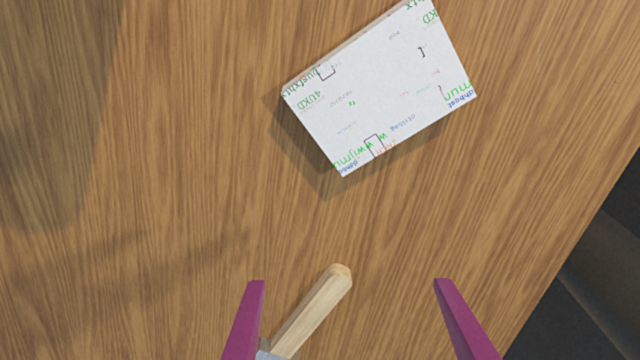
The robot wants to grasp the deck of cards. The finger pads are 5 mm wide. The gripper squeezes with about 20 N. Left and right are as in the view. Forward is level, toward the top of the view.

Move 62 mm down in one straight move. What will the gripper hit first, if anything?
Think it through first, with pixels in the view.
Path of the gripper's tip: [349, 283] to [339, 195]
Height above the table: 106 mm to 45 mm
Nothing is in the way.
Answer: Nothing

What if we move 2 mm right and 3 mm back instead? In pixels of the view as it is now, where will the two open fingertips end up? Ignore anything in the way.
[269, 290] and [436, 288]

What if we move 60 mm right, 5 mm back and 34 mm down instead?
[407, 236] and [540, 234]
